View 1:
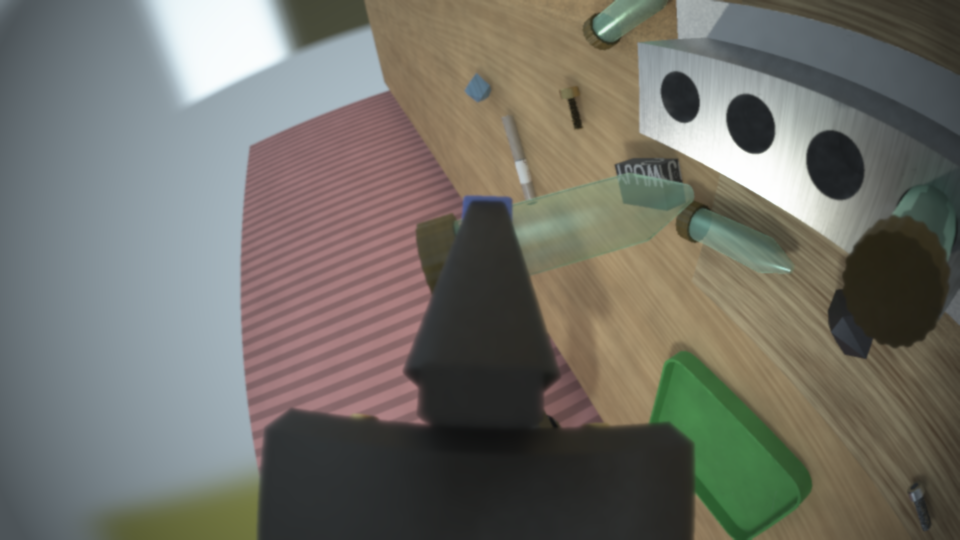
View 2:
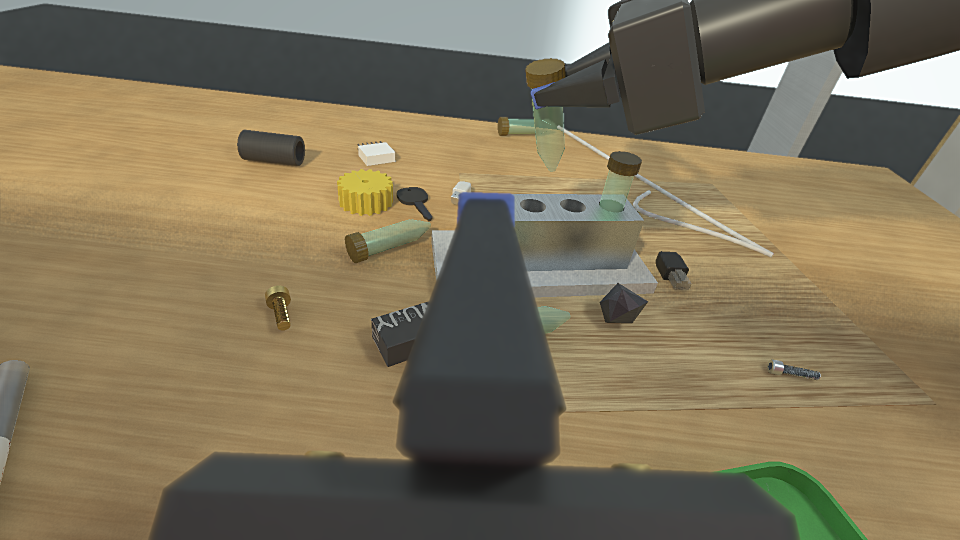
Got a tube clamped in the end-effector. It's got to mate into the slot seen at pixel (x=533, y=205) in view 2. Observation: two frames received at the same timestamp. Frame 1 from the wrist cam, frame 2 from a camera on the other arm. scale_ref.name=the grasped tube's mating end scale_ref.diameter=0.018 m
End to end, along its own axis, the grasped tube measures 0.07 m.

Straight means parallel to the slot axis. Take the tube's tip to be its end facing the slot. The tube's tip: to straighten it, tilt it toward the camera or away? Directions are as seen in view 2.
Toward, by 10°.
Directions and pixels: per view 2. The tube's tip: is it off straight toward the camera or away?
Away, by 10°.
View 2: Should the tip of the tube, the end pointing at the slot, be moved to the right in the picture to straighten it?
No
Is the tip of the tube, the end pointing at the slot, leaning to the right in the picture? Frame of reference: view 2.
Yes
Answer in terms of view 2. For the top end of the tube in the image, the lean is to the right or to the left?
left
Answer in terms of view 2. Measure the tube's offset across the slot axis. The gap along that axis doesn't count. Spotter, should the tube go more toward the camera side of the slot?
No
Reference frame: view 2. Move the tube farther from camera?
Yes
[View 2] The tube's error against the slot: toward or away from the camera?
Toward
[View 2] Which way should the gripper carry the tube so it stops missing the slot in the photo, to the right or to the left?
It should carry it to the left.
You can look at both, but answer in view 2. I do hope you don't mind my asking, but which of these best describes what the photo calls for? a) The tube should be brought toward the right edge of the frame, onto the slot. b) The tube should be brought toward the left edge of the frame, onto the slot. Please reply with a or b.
b
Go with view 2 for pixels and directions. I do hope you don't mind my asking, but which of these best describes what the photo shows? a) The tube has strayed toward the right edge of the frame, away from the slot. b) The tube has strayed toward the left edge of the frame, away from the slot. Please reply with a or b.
a
